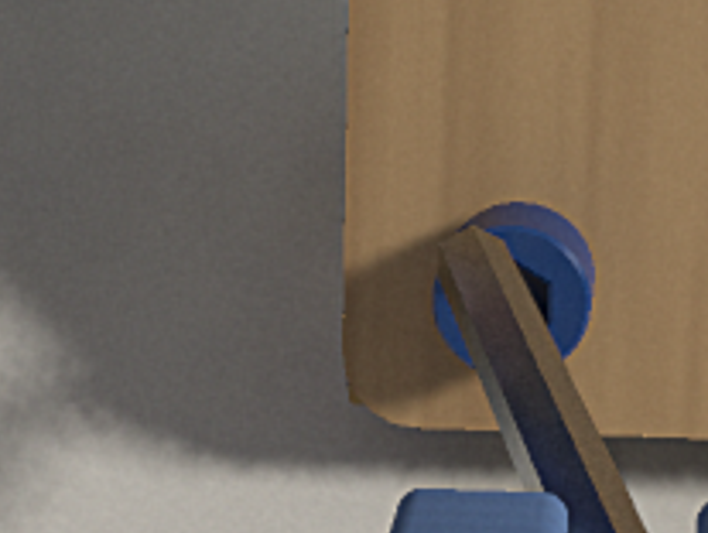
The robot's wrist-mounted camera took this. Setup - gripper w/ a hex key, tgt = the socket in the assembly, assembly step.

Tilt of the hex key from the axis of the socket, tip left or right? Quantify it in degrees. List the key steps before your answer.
Tip at (470, 257)
30 mm back along its center line: (550, 436)
If it were straight, that would be at (427, 378)
The difference has a component of 135.0 px right
At about 14.87 px/mm, that's 135.0 / 14.87 = 9.1 mm
Its rear end leans asin(9.1 / 30) = 18° that way, so its tip points left
So: Left, 18°

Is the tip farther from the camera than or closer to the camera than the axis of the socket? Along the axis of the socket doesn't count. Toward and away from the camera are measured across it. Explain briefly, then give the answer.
Tip at (470, 257), socket at (511, 303)
Gap along the axis ≈ 3.3 mm
Pushed straight in, it lands at (474, 246)
Its miss has a component of 44.6 px closer to the camera
Scale that way ≈ 11.68 px/mm
Offset = 44.6 / 11.68 = 3.8 mm
So: Closer

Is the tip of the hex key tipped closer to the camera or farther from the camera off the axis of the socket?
Closer

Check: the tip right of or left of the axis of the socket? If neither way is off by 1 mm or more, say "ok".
Left

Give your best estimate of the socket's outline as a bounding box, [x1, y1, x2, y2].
[475, 266, 547, 340]

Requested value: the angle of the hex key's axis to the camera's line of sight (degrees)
26°

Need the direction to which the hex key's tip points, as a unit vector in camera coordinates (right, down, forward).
[-0.29, -0.31, 0.91]

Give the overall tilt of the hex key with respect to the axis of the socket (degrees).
18°
